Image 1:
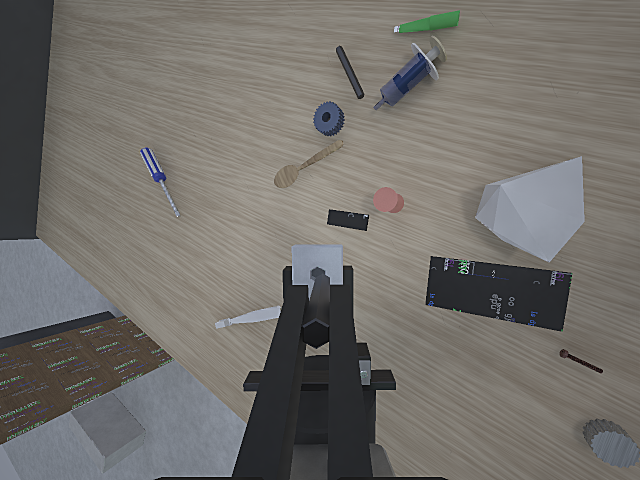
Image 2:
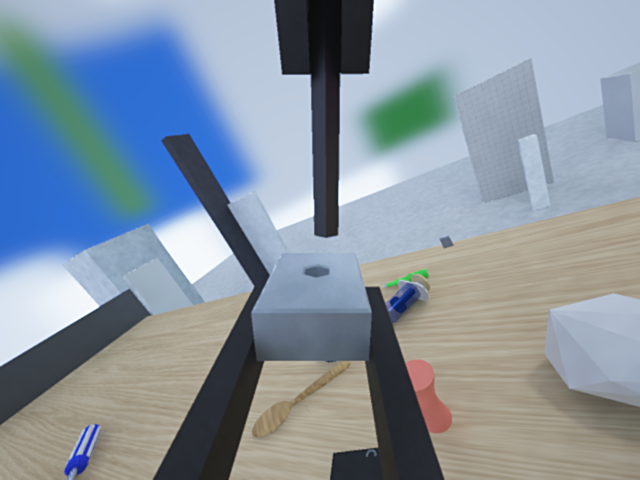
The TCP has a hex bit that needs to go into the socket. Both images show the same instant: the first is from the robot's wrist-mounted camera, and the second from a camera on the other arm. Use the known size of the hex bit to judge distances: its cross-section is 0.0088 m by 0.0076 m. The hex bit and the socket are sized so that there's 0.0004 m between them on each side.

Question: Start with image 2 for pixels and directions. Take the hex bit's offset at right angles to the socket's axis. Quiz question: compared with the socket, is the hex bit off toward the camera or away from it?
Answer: Toward it

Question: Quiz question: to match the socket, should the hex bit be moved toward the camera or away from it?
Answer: Away from it

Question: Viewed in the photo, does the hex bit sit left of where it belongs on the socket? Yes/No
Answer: No
